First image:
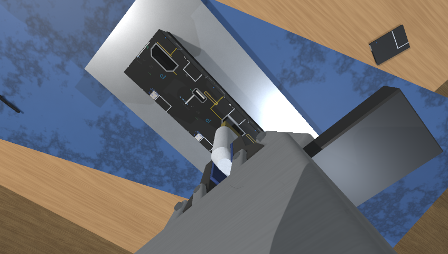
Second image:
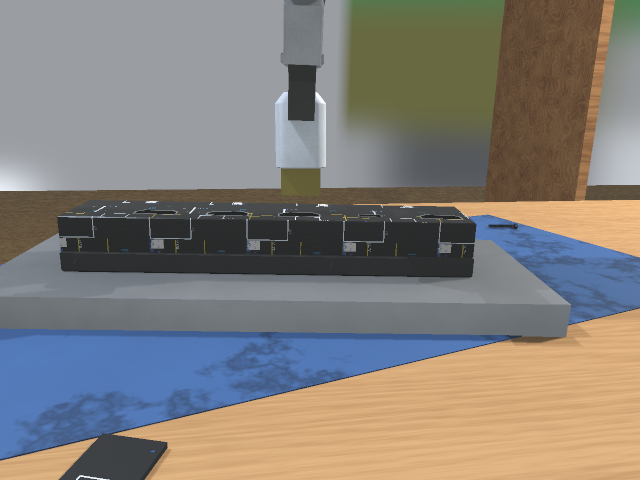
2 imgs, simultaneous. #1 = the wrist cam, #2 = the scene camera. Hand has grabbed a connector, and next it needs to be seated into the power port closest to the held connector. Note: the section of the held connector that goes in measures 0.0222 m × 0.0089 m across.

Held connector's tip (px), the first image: (230, 132)
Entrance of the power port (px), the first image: (232, 128)
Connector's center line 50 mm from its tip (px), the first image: (230, 164)
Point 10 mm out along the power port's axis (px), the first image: (232, 132)
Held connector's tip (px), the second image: (301, 194)
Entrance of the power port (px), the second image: (299, 214)
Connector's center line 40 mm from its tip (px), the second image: (300, 123)
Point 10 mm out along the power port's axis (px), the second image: (299, 197)
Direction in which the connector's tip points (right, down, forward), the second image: [0.00, 0.97, 0.24]
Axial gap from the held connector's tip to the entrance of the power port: 12 mm
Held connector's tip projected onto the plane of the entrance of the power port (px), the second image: (300, 214)
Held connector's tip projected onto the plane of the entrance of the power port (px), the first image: (230, 128)

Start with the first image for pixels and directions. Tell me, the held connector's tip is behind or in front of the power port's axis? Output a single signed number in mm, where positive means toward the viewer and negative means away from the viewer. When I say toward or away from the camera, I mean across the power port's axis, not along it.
0

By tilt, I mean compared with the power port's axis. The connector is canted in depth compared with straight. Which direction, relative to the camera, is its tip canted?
Toward the camera

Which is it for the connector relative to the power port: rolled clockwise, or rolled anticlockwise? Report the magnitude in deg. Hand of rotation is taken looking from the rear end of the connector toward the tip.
0.0 deg

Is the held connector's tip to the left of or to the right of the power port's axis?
Left

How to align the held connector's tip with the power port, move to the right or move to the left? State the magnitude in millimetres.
Right, 1 mm

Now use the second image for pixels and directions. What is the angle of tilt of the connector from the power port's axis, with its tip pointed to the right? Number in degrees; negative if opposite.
1.2
